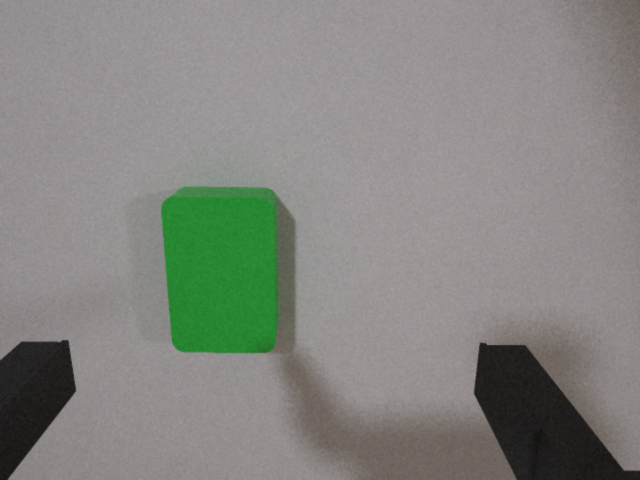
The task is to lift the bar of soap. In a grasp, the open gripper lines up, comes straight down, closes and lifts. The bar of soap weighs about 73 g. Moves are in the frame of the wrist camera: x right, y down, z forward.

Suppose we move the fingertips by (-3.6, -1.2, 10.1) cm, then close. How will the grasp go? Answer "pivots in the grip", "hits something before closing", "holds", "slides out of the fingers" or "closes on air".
closes on air

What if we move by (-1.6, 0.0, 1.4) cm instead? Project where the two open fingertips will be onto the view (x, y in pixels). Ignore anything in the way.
(40, 353) and (404, 355)

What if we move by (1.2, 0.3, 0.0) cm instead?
(120, 378) and (523, 381)

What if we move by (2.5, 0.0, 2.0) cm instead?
(191, 348) and (539, 350)
